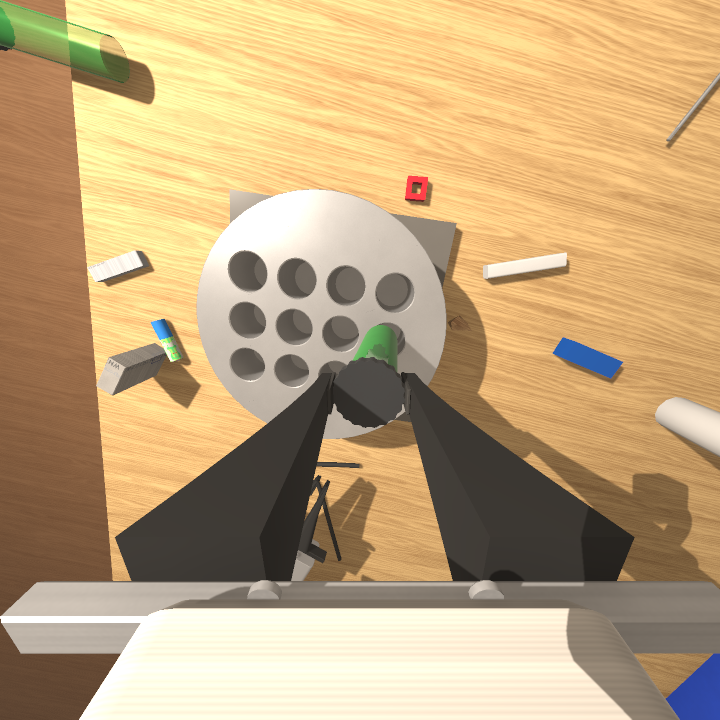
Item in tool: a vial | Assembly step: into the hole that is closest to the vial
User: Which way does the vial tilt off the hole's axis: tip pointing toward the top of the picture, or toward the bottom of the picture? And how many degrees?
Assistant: 0 deg

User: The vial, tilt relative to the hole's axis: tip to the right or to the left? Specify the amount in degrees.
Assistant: Right, 4 deg

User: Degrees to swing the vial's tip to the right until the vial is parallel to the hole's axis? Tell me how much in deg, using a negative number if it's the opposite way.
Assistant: -4

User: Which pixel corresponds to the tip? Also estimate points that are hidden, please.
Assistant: (380, 341)

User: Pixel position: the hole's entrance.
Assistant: (387, 341)

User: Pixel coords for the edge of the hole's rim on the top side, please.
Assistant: (387, 323)

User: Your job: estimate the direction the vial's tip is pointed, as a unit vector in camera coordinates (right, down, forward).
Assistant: [0.11, -0.31, 0.95]

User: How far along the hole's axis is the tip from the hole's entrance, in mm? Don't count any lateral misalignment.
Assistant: Can't tell exactly when looking along the axis: about 0 to 14 mm. A side view would settle it.

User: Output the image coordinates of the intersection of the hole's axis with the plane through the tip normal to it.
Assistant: (387, 341)

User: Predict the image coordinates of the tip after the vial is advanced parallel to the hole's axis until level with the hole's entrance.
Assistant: (380, 340)
